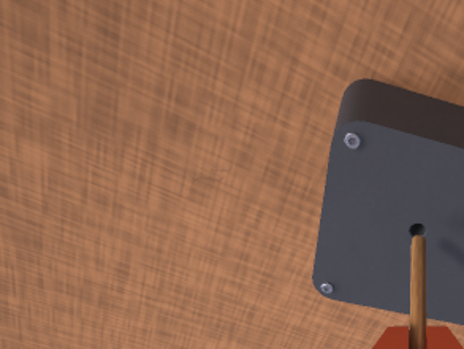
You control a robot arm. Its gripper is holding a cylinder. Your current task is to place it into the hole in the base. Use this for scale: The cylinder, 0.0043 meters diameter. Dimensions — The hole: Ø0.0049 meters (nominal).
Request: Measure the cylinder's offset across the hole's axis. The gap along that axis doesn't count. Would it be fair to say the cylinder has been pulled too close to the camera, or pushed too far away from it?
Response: pulled

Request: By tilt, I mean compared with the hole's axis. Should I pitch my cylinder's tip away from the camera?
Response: Yes.

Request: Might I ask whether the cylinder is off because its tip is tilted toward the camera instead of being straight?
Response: Yes

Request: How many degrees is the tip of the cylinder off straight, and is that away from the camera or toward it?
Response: 3°, toward the camera
